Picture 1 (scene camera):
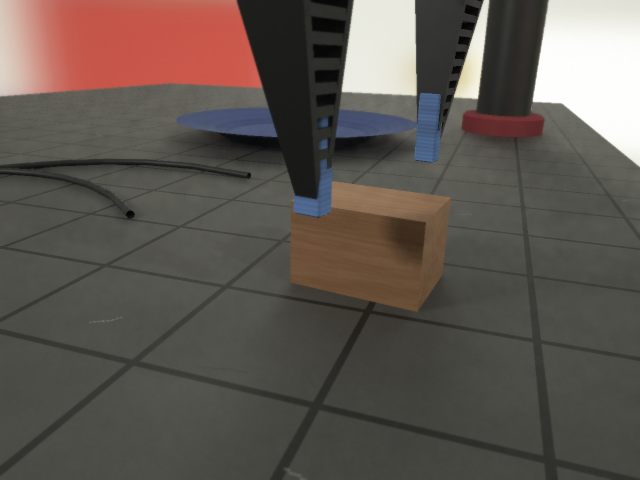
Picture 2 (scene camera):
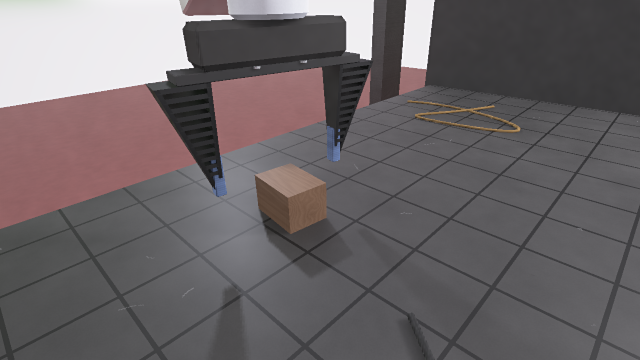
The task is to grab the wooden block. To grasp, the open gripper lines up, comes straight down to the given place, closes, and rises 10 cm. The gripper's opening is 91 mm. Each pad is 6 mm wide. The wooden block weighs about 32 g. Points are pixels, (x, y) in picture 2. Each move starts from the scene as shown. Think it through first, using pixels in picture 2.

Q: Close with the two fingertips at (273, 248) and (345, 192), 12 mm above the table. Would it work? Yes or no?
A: Way in: clear.
The fingers overlap it by 20 mm from their tips.
They meet a corner or a slope.
That's too steep for friction to hold.
Answer: No

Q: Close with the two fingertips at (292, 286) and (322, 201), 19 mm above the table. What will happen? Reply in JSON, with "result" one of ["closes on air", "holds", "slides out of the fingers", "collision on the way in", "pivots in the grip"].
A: Way in: a finger hits the wooden block at (316, 186).
Answer: {"result": "collision on the way in"}

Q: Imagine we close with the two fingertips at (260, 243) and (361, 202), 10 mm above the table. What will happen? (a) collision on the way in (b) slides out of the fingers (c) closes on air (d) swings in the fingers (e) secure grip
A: Way in: clear.
Between the pads: nothing. They close 6 mm to the side of it.
Answer: c

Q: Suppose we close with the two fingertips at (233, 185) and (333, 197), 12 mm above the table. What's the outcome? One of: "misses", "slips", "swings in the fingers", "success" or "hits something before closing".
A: Way in: clear.
The fingers overlap it by 19 mm from their tips.
They meet a corner or a slope.
That's too steep for friction to hold.
Answer: slips

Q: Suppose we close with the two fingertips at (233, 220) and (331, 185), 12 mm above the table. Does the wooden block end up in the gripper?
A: Way in: clear.
The fingers overlap it by 20 mm from their tips.
Width at the pads: 35 mm
Once gripped, the pads press on it head-on.
Weight: about 32 g
Center of mass: (290, 196), 1 mm horizontally from the middle of where it's gripped
The pads can hold that.
Answer: Yes.
